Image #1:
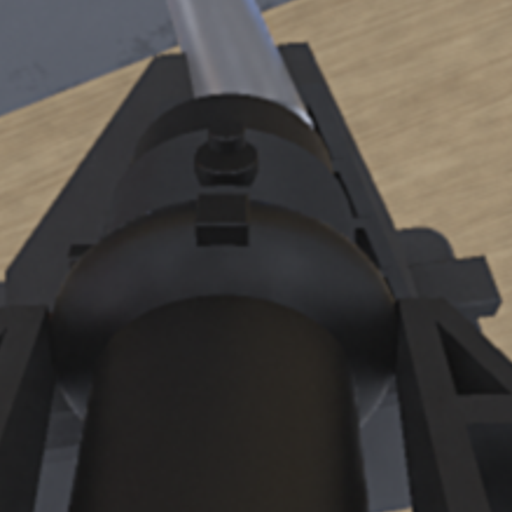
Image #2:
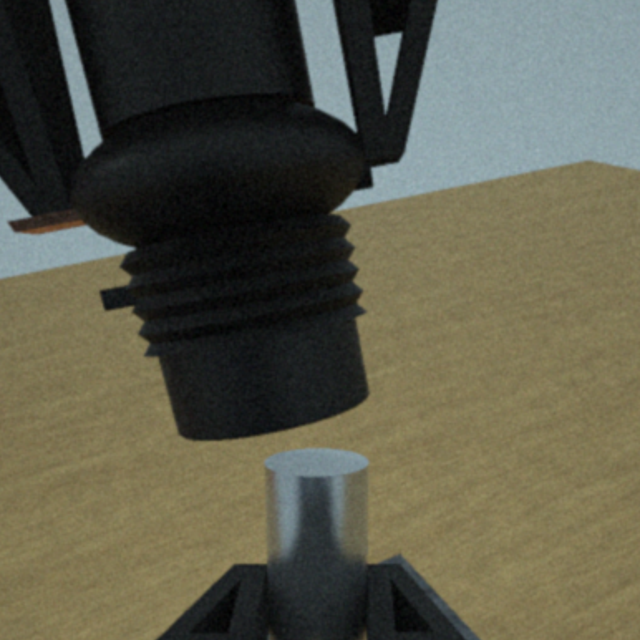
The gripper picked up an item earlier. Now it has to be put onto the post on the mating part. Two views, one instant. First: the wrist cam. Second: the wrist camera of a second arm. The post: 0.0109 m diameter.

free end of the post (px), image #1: [262, 145]
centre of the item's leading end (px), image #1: [231, 178]
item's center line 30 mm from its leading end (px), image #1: [223, 421]
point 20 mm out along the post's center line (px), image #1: [309, 272]
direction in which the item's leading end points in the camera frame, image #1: [-0.03, -0.53, 0.84]
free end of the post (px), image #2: [316, 461]
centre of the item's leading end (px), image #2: [275, 413]
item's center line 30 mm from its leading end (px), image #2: [203, 94]
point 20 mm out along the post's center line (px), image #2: [315, 262]
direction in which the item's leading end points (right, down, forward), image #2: [0.18, 0.95, 0.27]
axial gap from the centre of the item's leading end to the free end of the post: 5.1 mm
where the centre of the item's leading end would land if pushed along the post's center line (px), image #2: [276, 461]
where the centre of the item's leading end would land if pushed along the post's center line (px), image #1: [222, 149]
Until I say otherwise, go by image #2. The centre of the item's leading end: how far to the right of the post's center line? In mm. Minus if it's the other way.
-4.2
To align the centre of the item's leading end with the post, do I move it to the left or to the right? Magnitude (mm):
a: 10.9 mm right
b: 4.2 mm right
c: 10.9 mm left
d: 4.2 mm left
b
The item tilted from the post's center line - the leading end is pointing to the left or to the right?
right
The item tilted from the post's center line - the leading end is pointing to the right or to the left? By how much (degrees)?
right, 11°
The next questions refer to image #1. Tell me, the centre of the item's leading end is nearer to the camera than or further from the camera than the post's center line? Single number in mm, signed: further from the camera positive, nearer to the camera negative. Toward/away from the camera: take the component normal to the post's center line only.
-1.0
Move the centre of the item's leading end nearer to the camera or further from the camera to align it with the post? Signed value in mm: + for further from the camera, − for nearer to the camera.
1.0
